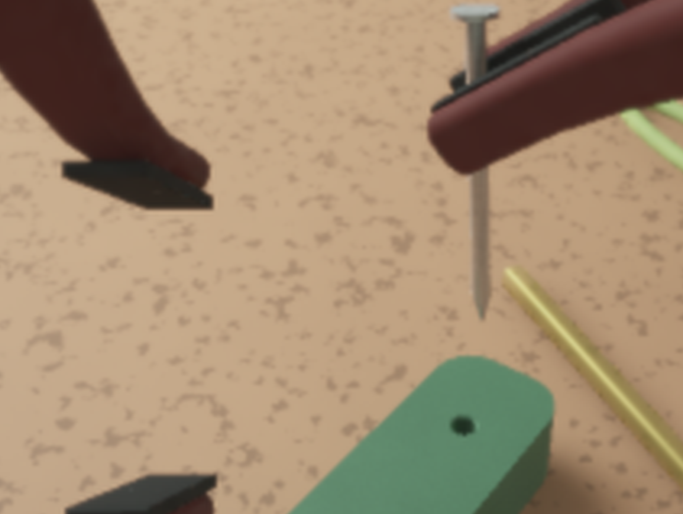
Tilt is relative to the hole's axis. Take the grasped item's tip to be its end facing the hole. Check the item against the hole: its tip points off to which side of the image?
Right
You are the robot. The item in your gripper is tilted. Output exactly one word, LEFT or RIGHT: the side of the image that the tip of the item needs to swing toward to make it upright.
LEFT
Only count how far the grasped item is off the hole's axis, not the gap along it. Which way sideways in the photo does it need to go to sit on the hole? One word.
left
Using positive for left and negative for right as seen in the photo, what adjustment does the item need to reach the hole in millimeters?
+2.4 mm
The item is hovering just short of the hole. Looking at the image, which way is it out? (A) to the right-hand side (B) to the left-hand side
A
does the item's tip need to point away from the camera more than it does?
yes
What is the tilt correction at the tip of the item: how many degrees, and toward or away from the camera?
11° away from the camera
